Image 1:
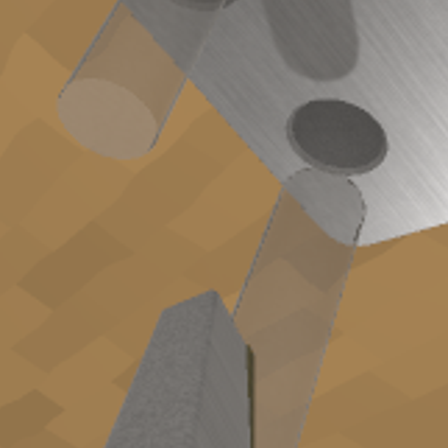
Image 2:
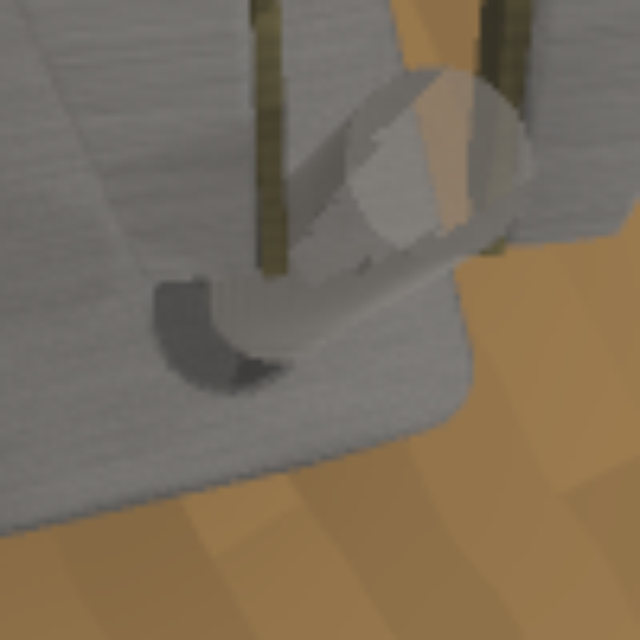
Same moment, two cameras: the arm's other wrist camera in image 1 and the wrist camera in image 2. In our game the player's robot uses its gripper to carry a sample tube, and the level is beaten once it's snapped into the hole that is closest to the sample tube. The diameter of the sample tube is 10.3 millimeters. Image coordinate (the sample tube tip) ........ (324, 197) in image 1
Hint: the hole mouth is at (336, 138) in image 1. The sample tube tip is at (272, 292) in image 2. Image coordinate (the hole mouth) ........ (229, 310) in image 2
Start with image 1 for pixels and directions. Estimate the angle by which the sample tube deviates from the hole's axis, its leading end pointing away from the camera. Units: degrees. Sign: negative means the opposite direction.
2

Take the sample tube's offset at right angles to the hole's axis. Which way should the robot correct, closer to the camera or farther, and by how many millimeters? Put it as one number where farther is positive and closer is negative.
-0.9 mm

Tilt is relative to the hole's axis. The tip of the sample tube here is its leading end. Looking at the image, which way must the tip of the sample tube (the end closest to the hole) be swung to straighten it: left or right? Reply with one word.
left
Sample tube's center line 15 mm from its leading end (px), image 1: (290, 296)
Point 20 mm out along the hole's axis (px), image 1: (297, 266)
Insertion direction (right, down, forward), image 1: [0.27, -0.59, 0.76]
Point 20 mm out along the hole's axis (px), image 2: (295, 268)
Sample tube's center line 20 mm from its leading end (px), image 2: (332, 246)
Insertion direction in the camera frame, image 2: [-0.24, 0.03, 0.97]
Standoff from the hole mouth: 8.7 mm
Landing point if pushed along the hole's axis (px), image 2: (244, 309)
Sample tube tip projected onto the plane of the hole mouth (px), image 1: (340, 145)
